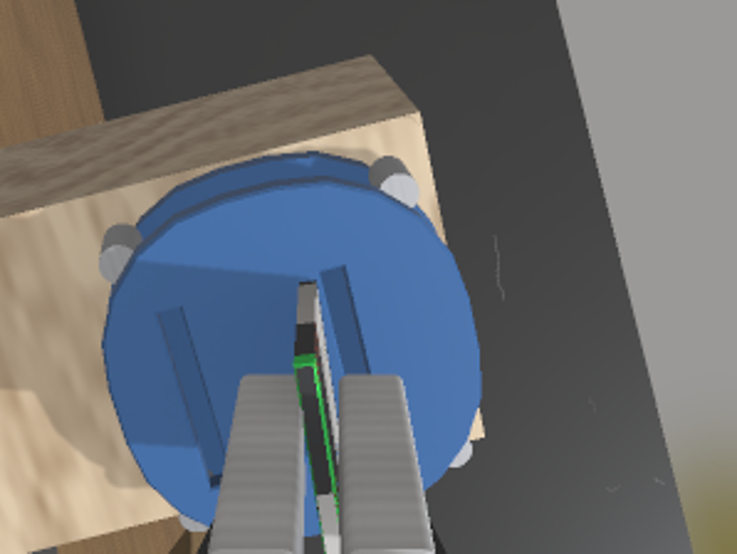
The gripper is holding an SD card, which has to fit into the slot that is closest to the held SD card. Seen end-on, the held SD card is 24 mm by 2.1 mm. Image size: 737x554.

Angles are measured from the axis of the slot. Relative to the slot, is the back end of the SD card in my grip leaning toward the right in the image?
No

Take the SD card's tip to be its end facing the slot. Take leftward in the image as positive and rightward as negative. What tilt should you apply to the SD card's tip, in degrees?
4°

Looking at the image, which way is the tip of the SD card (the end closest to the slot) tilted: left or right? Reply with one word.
right

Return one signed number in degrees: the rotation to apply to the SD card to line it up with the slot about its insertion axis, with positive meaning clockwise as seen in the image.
-5

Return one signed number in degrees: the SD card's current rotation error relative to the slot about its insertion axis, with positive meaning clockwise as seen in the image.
5

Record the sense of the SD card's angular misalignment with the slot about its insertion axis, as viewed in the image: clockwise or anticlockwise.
clockwise

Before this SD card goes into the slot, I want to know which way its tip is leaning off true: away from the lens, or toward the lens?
Away from the lens

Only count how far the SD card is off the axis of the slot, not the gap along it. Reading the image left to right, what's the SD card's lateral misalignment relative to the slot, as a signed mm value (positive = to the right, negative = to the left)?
-4 mm

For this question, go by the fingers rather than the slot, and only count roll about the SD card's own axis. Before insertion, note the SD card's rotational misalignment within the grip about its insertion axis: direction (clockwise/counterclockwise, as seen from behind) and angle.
Counterclockwise, 8°
